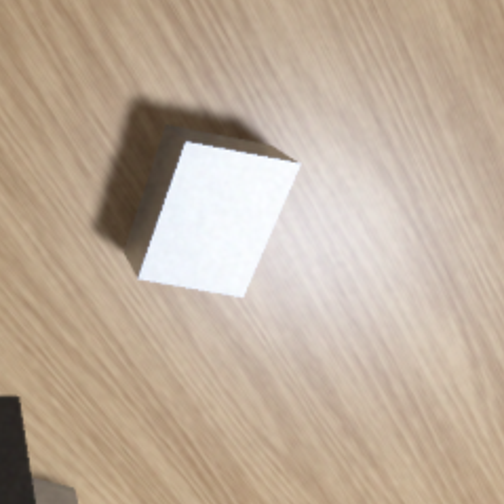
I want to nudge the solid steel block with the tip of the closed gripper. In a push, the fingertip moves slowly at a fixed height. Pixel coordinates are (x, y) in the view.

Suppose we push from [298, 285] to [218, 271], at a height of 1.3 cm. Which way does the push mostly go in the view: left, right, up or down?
left

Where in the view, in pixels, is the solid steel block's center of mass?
[204, 211]

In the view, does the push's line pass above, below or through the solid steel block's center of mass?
Below it

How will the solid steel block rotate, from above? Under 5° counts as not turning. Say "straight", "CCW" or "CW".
CW
